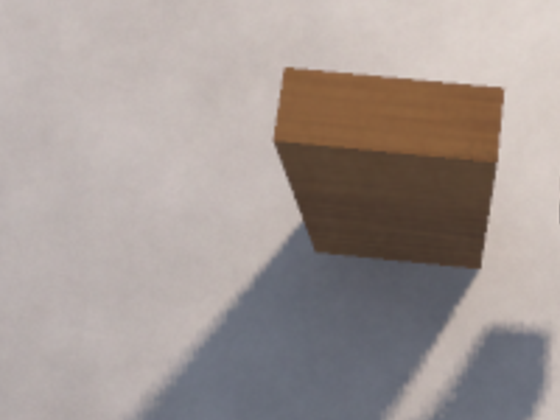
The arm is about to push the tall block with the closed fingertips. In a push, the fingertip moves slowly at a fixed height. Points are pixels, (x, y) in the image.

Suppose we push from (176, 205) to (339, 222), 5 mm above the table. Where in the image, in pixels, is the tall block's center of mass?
(396, 182)

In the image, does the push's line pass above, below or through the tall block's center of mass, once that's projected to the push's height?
Through it

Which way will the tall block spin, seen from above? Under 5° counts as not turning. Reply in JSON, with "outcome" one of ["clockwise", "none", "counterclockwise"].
{"outcome": "none"}
